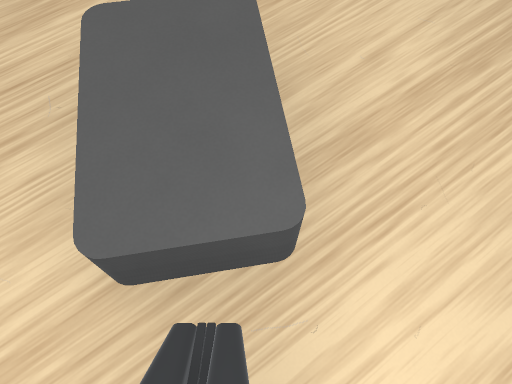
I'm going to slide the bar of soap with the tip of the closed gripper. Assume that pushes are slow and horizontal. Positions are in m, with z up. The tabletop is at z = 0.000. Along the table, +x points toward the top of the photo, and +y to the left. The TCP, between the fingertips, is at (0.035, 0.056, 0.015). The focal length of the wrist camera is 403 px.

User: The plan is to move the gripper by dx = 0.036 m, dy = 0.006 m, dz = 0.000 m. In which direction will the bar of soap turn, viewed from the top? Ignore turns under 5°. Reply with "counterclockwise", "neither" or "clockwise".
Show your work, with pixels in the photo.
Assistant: The push goes from (208, 350) to (192, 203).
In the photo, it goes mostly up.
The center of mass is at (186, 126). Projected to the push's height, it's at (185, 121).
The push's line passes through the center of mass.
Pushing up, through the center of mass, slides it with almost no turn.
Answer: neither

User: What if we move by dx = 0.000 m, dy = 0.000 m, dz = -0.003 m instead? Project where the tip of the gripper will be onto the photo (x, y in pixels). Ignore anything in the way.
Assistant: (210, 352)

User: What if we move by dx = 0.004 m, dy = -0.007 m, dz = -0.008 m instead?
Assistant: (241, 335)
